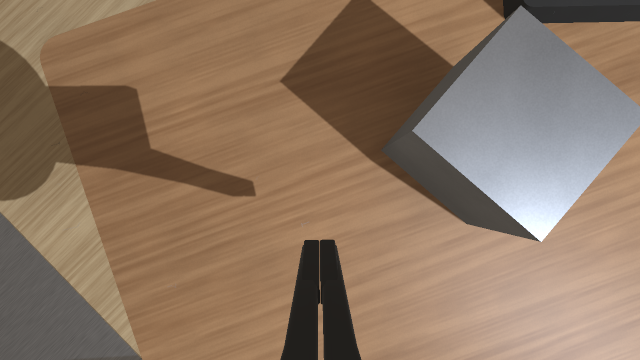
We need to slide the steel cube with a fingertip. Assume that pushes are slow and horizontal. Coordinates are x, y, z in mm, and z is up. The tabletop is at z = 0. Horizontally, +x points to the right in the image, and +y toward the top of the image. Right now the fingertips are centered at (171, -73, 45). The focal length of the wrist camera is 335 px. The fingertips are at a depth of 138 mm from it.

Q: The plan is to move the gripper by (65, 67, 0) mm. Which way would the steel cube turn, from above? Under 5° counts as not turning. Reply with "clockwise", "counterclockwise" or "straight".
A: clockwise

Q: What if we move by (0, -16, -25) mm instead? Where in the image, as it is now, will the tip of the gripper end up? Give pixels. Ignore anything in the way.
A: (319, 270)

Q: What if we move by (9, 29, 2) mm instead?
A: (342, 176)

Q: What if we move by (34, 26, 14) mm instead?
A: (410, 184)
